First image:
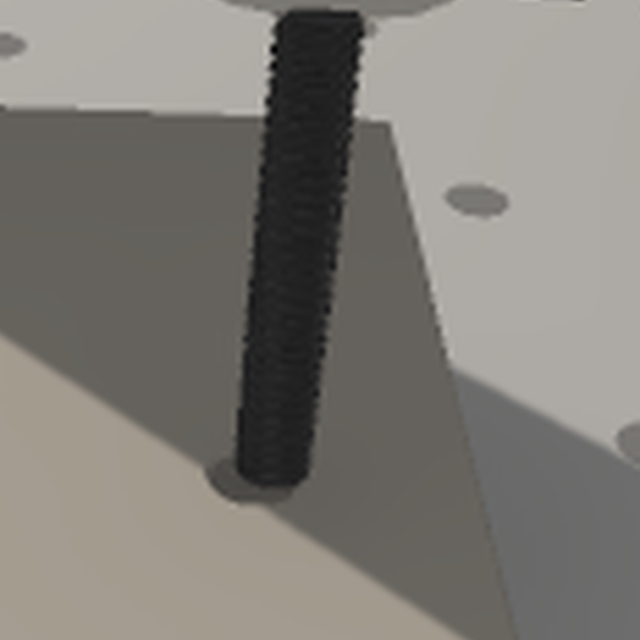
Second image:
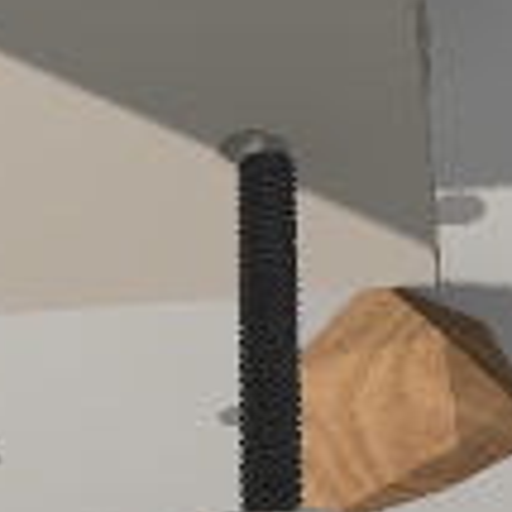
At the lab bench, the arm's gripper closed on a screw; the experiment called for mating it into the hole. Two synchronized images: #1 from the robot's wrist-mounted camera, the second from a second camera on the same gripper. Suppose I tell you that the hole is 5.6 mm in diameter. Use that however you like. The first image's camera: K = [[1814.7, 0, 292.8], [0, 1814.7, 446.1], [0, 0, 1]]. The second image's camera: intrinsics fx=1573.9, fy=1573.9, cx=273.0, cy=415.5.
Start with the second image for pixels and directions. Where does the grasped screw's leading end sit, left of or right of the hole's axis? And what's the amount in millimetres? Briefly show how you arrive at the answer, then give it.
Leading end at x=266, y=164, hole at x=253, y=151
Gap along the axis ≈ 1.1 mm
Pushed straight in, it lands at x=266, y=153
Its miss has a component of 13.3 px right
Scale that way ≈ 11.87 px/mm
Offset = 13.3 / 11.87 = 1.1 mm
So: Right, 1.1 mm

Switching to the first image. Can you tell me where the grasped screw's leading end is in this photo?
x=271, y=466

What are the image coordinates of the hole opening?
x=253, y=475

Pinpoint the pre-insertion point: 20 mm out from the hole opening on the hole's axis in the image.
x=276, y=196

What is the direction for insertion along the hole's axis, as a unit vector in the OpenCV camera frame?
[-0.08, 0.80, 0.60]

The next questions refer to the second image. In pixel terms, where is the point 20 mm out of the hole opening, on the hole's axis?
x=251, y=363

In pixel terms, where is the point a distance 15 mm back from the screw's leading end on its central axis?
x=268, y=324

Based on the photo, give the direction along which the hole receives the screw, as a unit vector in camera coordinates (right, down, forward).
[0.00, -0.91, 0.42]

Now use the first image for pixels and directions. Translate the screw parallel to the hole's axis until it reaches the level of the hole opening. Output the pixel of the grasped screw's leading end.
x=270, y=480

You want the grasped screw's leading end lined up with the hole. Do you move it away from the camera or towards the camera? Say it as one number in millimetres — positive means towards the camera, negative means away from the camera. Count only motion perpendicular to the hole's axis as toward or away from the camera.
-0.4
